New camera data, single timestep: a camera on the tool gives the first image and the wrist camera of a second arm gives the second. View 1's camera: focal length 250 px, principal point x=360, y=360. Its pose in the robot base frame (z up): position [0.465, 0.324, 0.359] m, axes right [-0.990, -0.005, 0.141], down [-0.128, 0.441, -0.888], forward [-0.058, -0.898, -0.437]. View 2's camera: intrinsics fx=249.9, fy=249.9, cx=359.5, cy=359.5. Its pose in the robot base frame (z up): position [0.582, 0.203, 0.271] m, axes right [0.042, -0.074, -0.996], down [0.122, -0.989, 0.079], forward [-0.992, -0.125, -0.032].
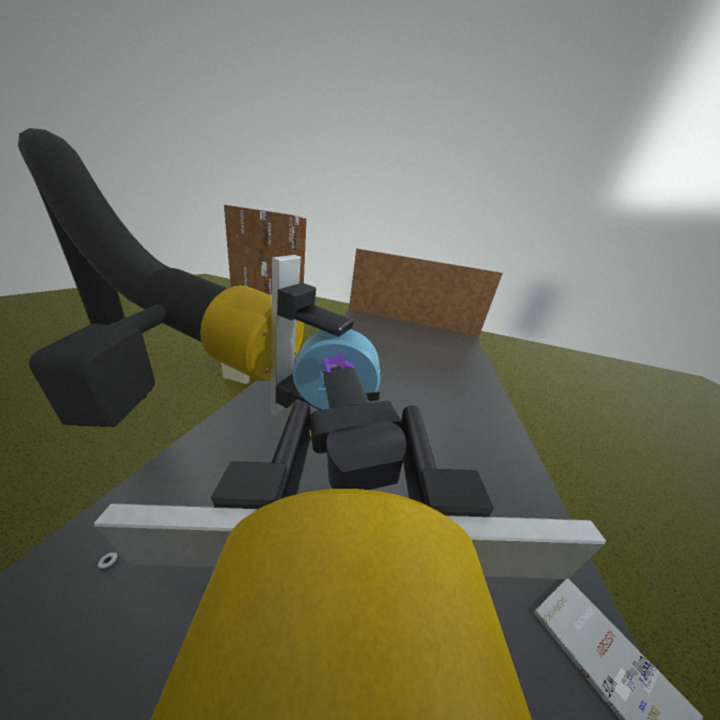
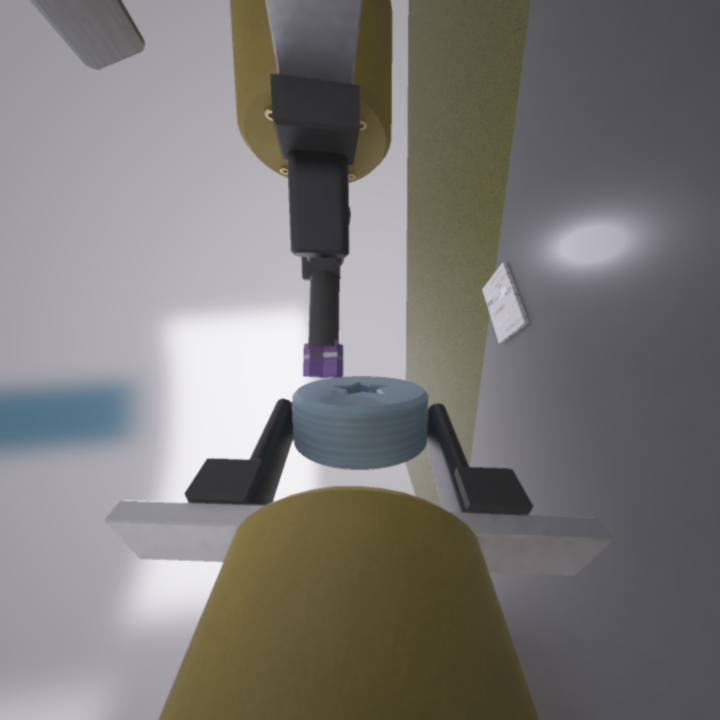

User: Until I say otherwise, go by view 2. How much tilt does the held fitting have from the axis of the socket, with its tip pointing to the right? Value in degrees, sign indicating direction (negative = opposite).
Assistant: -1.5
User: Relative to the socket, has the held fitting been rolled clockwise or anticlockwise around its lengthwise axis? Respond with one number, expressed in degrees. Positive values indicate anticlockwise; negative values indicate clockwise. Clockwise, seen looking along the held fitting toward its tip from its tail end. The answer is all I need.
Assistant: 4.1
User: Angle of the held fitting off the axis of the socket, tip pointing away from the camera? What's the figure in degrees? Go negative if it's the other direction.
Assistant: -15.1
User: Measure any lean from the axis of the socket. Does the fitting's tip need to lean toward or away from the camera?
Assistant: It needs to lean away from the camera.
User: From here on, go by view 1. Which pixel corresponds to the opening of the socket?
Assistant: x=335, y=381
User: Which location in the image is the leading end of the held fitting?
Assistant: x=336, y=364
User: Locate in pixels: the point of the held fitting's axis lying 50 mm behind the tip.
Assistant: x=354, y=421
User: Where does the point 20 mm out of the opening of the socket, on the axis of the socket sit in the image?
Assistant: x=332, y=400
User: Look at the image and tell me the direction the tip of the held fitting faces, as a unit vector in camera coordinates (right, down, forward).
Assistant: [-0.24, -0.53, 0.81]
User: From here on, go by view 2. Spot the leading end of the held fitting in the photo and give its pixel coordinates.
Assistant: x=322, y=376
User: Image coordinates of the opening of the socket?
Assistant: x=362, y=387
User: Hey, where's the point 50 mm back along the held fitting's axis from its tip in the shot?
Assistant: x=325, y=272
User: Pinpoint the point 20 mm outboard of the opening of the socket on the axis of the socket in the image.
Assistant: x=361, y=344
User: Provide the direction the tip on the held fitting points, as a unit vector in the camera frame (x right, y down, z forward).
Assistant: [0.00, 0.99, -0.14]
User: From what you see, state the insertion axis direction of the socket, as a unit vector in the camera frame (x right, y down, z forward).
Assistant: [0.01, 0.99, 0.12]
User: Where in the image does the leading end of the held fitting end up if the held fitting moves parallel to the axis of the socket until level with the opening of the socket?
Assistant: x=323, y=388
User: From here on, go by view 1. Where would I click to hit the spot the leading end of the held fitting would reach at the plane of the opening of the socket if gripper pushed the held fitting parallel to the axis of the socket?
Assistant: x=337, y=359
